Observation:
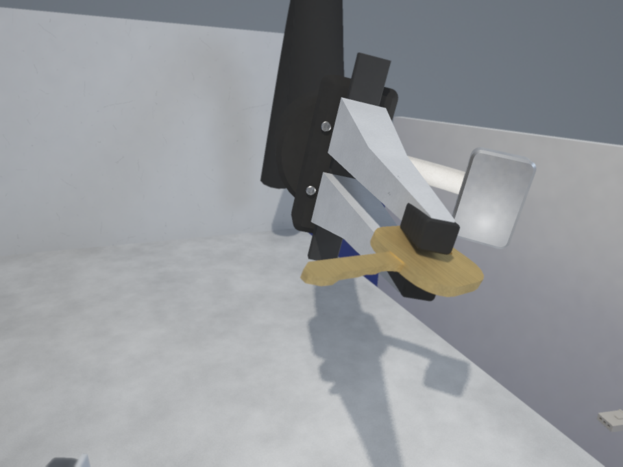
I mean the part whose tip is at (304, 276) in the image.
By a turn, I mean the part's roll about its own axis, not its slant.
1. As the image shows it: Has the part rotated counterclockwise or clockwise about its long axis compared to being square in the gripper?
Clockwise

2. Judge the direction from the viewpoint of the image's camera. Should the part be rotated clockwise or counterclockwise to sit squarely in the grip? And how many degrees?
Counterclockwise, 10°

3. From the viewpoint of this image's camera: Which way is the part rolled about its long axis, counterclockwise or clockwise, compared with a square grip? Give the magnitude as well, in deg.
Clockwise, 10°
